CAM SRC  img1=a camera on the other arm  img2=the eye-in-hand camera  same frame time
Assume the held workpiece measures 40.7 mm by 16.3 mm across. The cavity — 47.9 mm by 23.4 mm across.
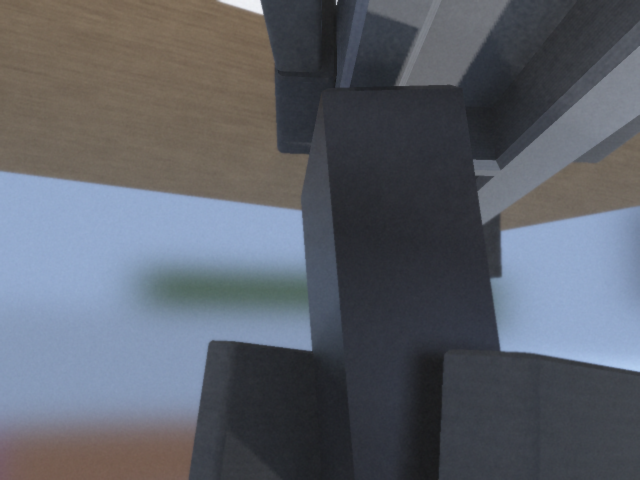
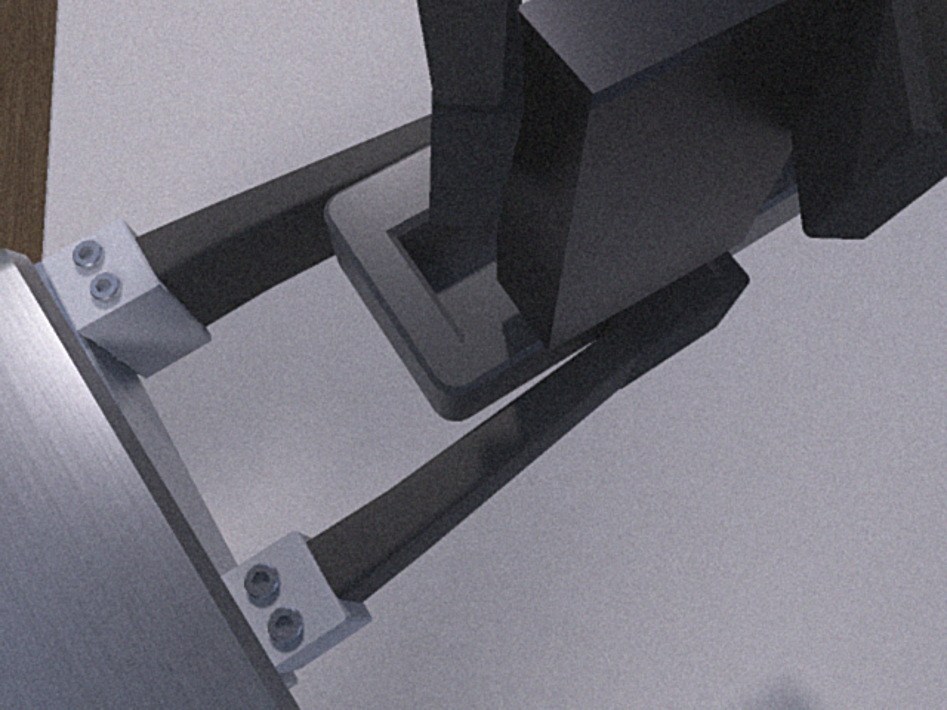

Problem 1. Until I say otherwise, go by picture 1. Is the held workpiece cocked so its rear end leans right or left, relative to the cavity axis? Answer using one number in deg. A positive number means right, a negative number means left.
5
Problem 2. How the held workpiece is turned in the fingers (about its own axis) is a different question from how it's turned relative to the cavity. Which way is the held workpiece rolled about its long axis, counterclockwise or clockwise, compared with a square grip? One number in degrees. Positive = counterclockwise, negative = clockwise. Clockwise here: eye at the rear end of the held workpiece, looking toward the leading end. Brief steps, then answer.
Across its leading end, its midline runs from [314, 151] to [407, 148]
Square in the fingers, that would run from [323, 141] to [395, 157]
So it's rolled about 31° counterclockwise
=> 31
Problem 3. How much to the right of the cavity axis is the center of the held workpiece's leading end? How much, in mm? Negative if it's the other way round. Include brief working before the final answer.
Leading end at [361, 149], cavity at [480, 106]
Gap along the axis ≈ 5.4 mm
Pushed straight in, it lands at [361, 117]
Its miss has a component of 120.1 px left
Scale that way ≈ 6.82 px/mm
Offset = 120.1 / 6.82 = 17.6 mm
=> -17.6
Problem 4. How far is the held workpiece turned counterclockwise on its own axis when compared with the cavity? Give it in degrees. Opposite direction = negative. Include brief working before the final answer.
Across its leading end, its midline runs from [314, 151] to [407, 148]
Matched to the cavity, that would run from [314, 152] to [408, 147]
So it's rolled about 2° clockwise
=> -2
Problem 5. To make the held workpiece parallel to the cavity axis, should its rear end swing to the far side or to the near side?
Near side
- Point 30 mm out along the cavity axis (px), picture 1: [495, 312]
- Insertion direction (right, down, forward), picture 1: [0.01, -0.97, 0.23]
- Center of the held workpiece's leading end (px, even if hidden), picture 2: [619, 263]
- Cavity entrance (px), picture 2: [539, 219]
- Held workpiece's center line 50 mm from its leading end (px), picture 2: [687, 33]
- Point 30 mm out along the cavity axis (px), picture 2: [559, 116]
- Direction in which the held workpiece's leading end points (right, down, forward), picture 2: [0.01, 0.43, 0.90]
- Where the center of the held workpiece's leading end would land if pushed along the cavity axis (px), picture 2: [613, 277]
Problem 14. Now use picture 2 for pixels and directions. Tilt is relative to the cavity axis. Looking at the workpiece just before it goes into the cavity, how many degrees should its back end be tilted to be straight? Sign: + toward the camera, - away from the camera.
+4°
